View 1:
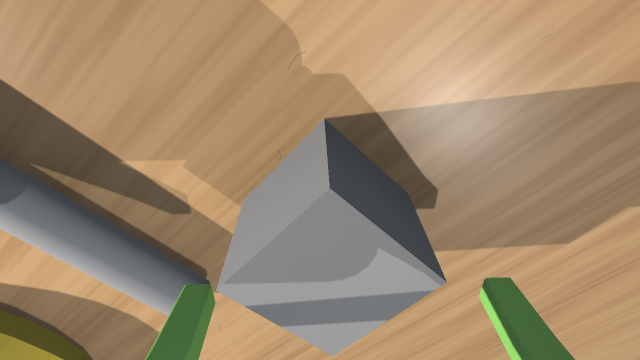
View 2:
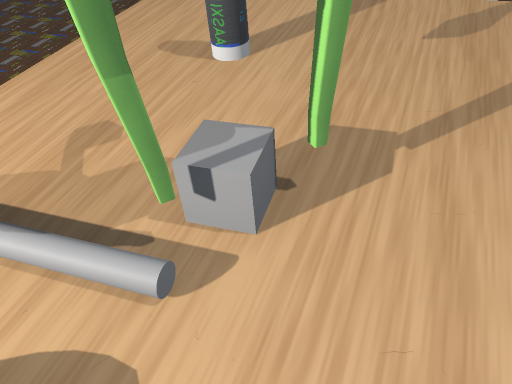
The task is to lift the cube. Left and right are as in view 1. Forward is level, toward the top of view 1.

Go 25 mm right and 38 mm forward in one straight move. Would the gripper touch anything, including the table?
Yes.
